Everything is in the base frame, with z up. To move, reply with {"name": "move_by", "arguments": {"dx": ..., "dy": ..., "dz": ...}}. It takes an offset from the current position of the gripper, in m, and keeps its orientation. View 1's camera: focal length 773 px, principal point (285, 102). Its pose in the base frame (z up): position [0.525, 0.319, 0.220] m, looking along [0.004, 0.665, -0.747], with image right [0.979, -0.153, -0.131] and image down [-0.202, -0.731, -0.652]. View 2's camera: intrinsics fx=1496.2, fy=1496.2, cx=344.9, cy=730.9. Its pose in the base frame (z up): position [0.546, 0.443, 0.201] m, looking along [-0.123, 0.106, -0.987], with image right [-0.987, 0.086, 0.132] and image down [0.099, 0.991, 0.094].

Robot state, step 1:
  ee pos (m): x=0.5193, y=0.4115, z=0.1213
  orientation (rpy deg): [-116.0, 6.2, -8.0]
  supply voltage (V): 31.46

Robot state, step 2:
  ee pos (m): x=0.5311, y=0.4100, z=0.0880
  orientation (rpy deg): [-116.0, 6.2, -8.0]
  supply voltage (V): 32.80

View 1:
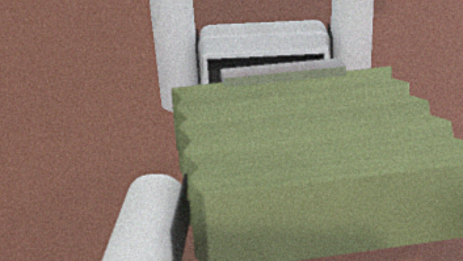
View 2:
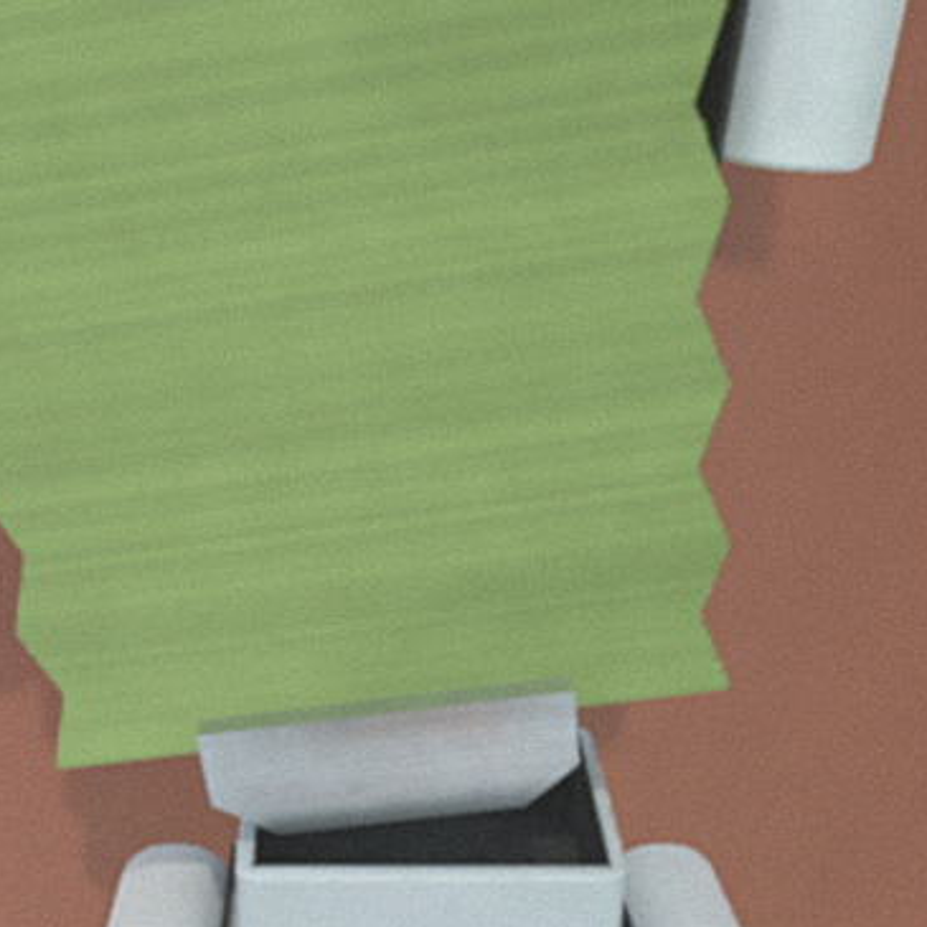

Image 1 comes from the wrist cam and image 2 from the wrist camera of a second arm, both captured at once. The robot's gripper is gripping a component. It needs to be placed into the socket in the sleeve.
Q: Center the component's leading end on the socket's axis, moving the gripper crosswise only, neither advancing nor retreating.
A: {"name": "move_by", "arguments": {"dx": -0.0029, "dy": -0.0002, "dz": -0.0005}}

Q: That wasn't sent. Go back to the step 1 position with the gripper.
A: {"name": "move_by", "arguments": {"dx": -0.0118, "dy": 0.0015, "dz": 0.0333}}

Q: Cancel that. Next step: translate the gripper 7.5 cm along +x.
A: {"name": "move_by", "arguments": {"dx": 0.0750, "dy": 0.0000, "dz": 0.0000}}
